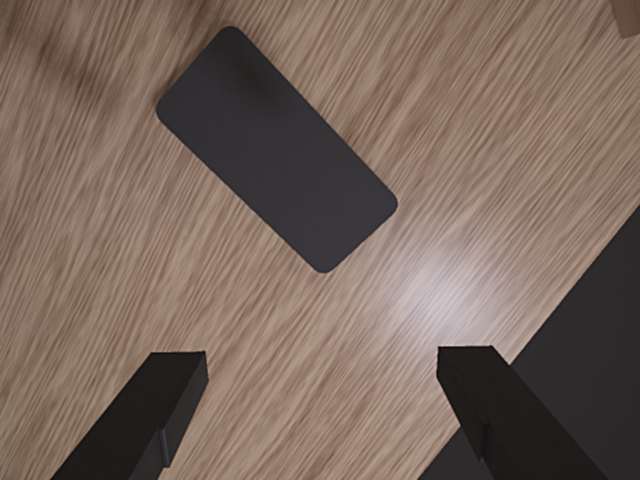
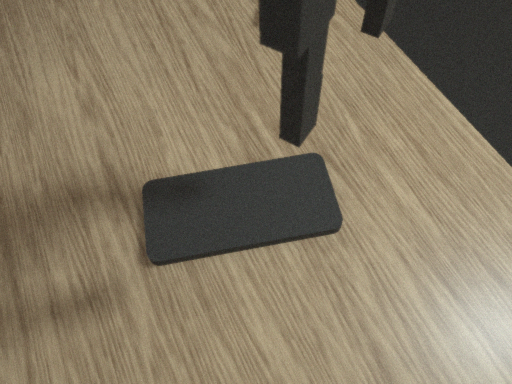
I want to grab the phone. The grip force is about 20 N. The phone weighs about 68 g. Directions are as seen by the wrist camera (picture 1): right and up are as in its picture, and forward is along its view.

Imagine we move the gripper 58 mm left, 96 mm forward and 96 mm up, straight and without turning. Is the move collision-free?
Yes.
